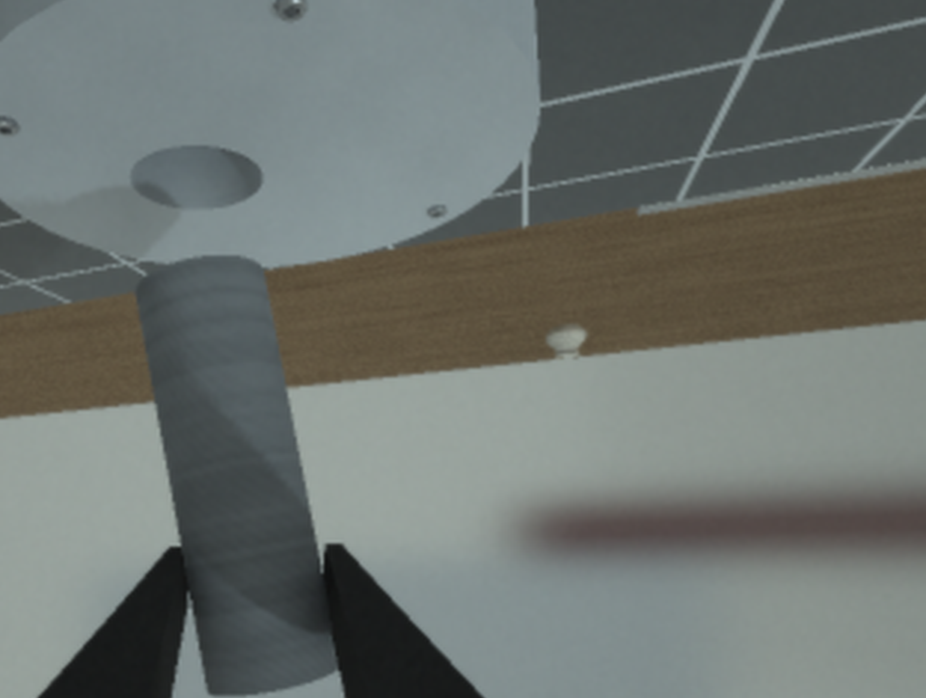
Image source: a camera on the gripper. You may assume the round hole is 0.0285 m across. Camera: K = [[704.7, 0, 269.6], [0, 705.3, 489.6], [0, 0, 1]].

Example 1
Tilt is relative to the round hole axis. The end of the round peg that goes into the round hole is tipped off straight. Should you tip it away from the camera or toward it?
toward
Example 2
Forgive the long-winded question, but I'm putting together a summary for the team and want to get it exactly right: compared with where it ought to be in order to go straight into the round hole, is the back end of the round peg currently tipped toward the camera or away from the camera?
Toward
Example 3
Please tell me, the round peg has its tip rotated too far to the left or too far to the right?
Too far to the left.
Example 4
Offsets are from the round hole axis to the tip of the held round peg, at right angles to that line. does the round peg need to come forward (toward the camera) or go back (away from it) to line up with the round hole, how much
back, 14.0 mm
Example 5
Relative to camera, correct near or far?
Far
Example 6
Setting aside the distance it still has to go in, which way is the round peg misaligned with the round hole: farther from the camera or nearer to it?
Nearer
